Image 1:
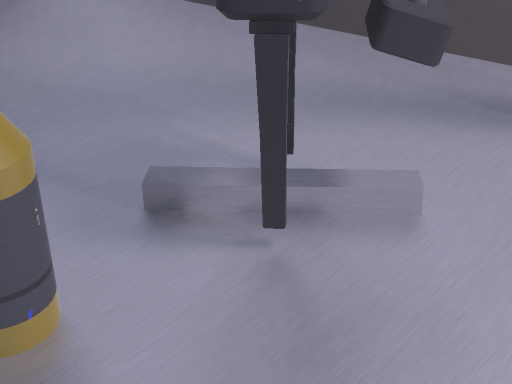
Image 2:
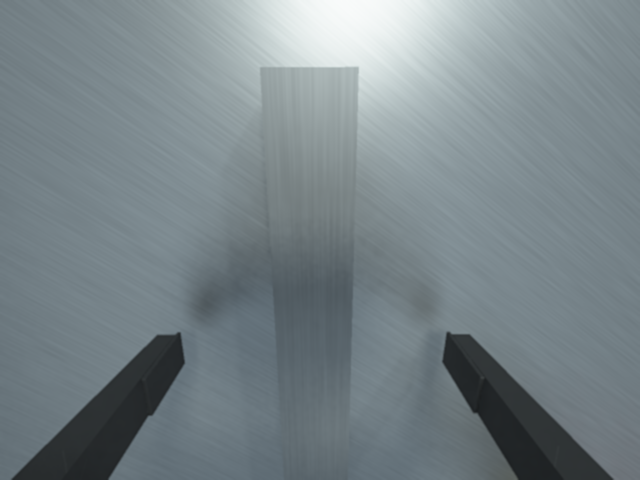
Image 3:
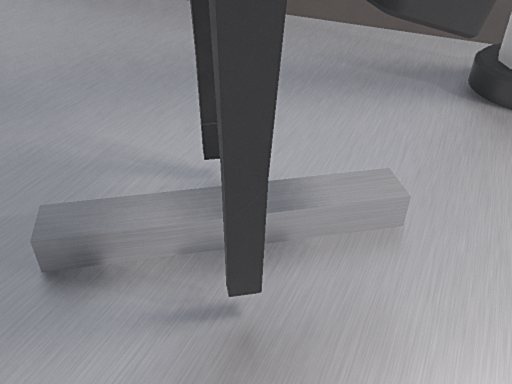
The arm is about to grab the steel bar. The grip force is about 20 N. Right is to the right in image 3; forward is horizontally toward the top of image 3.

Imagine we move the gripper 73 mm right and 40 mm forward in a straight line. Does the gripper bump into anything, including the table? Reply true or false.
false
